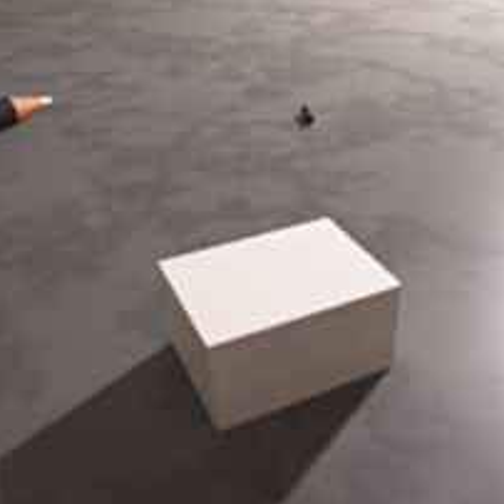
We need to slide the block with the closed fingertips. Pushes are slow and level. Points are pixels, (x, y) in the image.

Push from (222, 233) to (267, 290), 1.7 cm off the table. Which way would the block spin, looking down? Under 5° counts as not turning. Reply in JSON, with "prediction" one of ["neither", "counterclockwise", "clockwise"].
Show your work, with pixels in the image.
In the image, it goes mostly down.
The center of mass is at (278, 314). Projected to the push's height, it's at (277, 302).
The push's line passes through the center of mass.
Pushing down, through the center of mass, slides it with almost no turn.
Answer: {"prediction": "neither"}
